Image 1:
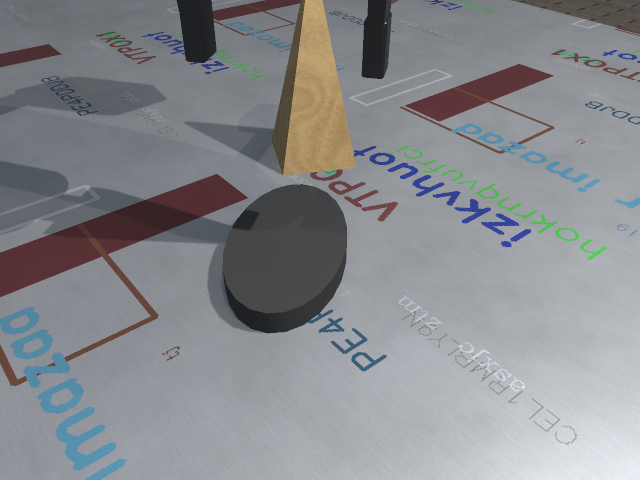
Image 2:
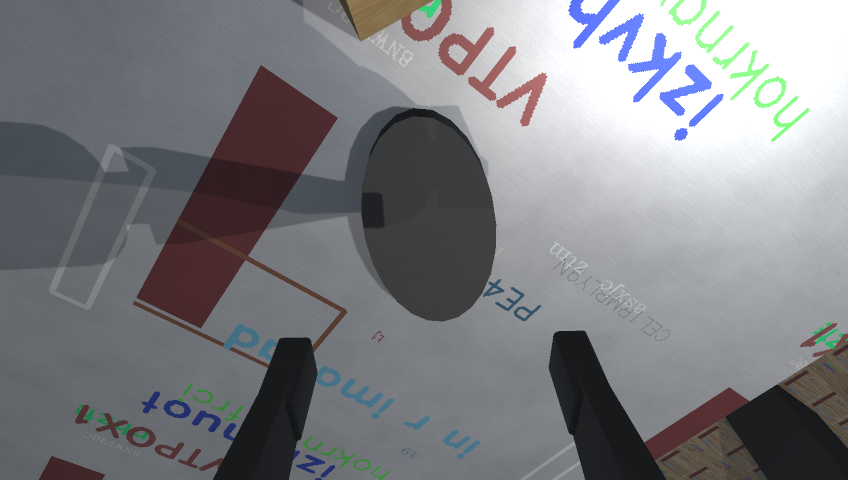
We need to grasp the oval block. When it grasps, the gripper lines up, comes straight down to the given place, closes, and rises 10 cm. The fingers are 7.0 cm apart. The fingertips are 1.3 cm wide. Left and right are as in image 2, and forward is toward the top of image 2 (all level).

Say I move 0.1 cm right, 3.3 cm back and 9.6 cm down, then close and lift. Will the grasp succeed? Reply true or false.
true

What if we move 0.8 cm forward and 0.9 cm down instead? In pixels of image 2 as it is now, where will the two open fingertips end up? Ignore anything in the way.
(318, 317) and (548, 311)

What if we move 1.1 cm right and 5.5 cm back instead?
(362, 468) and (558, 464)

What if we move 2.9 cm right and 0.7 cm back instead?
(411, 372) and (642, 366)
